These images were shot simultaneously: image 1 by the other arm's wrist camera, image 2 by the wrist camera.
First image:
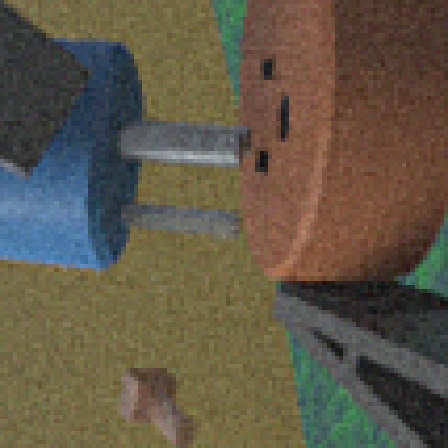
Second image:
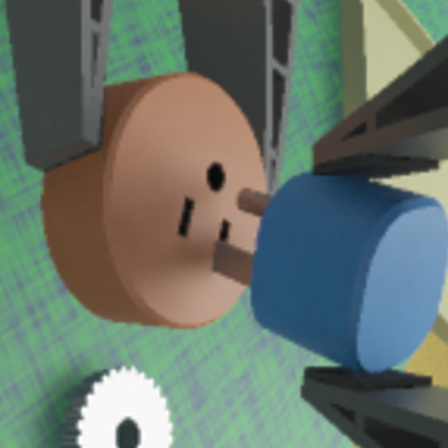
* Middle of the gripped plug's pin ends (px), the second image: [239, 226]
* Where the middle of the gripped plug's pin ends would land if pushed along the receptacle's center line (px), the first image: [266, 168]
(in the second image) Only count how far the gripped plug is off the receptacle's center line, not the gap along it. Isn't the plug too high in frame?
No
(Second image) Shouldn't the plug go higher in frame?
Yes
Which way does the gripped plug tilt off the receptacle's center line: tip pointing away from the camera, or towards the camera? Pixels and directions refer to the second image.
Away
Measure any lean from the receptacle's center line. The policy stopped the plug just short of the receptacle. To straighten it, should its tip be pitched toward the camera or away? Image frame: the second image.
Its tip should be pitched toward the camera.
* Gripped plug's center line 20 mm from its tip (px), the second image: [312, 254]
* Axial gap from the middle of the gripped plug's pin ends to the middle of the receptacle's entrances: 3.1 mm
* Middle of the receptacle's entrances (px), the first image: [273, 116]
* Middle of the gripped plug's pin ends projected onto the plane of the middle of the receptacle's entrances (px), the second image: [227, 226]
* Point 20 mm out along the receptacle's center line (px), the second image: [292, 201]
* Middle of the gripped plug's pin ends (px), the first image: [244, 167]
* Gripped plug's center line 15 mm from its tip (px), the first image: [137, 159]
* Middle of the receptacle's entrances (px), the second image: [210, 204]
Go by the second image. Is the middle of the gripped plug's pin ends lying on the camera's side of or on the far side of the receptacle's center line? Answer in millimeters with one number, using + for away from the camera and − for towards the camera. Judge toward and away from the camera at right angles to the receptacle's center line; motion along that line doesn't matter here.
+5.7
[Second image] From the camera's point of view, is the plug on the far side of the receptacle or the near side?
The far side
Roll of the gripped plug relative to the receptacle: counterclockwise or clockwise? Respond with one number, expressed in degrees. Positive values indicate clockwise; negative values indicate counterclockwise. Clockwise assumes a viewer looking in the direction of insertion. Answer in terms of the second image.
-27
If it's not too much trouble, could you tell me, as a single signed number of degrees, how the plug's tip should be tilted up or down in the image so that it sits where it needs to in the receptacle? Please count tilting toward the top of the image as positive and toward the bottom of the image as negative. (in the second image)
-15°
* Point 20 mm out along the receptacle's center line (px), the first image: [128, 111]
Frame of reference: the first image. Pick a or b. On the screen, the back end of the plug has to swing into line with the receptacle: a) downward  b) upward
a
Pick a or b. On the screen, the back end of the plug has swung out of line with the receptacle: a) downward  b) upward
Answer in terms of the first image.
b
